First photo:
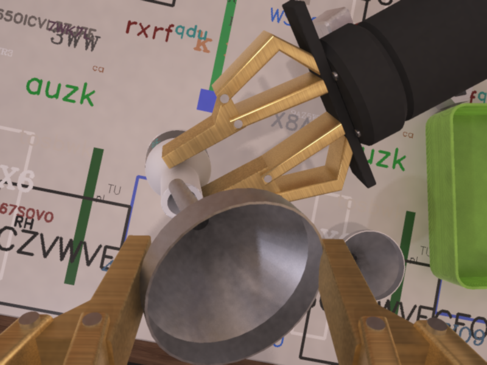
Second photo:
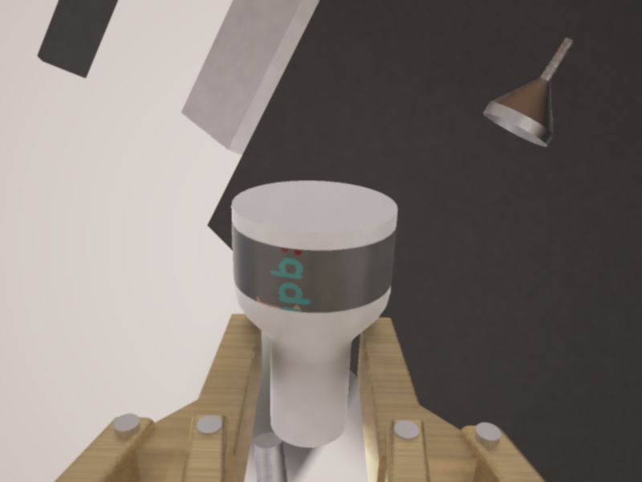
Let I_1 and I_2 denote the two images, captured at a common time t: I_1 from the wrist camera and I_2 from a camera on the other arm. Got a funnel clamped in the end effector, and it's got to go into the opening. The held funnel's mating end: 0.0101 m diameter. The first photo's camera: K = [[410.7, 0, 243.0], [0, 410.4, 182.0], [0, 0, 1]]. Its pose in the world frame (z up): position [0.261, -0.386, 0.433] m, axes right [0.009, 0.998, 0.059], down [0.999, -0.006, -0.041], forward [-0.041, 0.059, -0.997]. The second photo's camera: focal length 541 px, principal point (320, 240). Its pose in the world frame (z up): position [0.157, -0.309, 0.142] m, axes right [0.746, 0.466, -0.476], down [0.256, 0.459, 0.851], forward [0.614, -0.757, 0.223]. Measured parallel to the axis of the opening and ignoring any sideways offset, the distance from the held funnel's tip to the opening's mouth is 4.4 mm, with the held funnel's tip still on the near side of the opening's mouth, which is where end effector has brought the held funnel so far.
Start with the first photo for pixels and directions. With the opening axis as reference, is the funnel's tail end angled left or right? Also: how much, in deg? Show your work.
Tip at (176, 186)
50 mm back along its center line: (208, 236)
If it were straight, that would be at (181, 240)
The difference has a component of 27.4 px right
At about 2.64 px/mm, that's 27.4 / 2.64 = 10.4 mm
Its tail end leans asin(10.4 / 50) = 12° that way, so its tip points left
Final answer: 12° right

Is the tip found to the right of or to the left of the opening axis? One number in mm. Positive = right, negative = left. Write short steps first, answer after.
Tip at (176, 186), opening at (182, 202)
Gap along the axis ≈ 4.4 mm
Pushed straight in, it lands at (176, 182)
Its miss has a component of 4.0 px left
Scale that way ≈ 2.01 px/mm
Offset = 4.0 / 2.01 = 2.0 mm
Final answer: -2.0

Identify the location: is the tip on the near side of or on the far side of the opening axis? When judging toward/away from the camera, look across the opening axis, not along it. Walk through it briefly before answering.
The first photo: tip at (176, 186), opening at (182, 202)
The second photo: tip at (268, 440), opening at (308, 421)
Let g be the gap along the axis, d the offset away from the first photo's camera, and s the offset to the right in the first photo
s ≈ -2.0 mm
In the first photo it looks -8.2 mm out along the axis: 0.45 g + 0.89 d + 0.01 s = -8.2
In the second photo it looks 5.4 mm out along the axis: 0.76 g - 0.28 d + 0.58 s = 5.4
Solving: g = 4.4 mm, d = -11.4 mm
Final answer: Near side

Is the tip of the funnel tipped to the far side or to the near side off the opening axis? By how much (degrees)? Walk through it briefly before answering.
Tip at (176, 186)
50 mm back along its center line: (208, 236)
If it were straight, that would be at (181, 240)
The difference has a component of 1.0 px to the far side
At about 2.23 px/mm, that's 1.0 / 2.23 = 0.4 mm
Its tail end leans asin(0.4 / 50) = 0° that way
Final answer: 0°
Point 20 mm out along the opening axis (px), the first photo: (184, 221)
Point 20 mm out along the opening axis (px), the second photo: (306, 475)
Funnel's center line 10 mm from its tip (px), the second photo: (271, 471)
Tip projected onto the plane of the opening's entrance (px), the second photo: (268, 427)

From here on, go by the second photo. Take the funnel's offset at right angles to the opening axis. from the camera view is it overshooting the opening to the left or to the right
to the left

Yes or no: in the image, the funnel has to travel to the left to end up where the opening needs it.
No
